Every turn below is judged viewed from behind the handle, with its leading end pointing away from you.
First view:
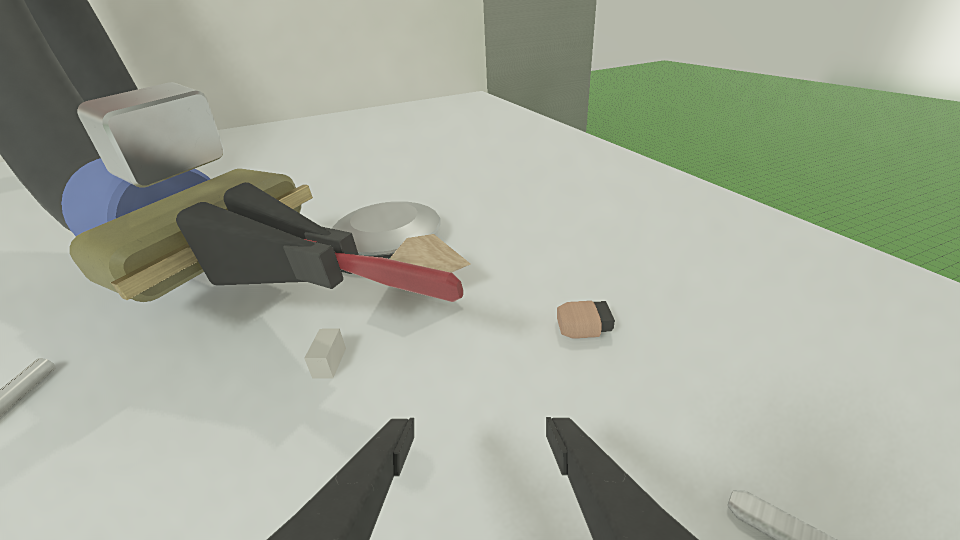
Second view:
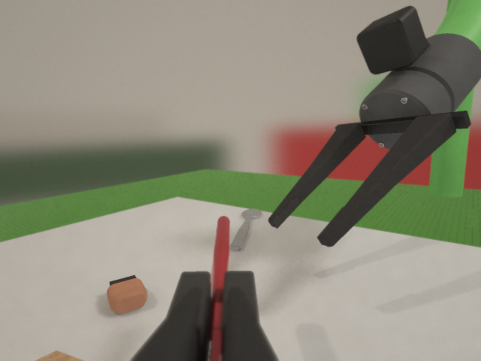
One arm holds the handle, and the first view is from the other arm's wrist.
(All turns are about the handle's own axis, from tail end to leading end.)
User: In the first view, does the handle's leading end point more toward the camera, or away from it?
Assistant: toward
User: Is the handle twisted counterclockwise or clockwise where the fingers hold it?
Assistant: clockwise
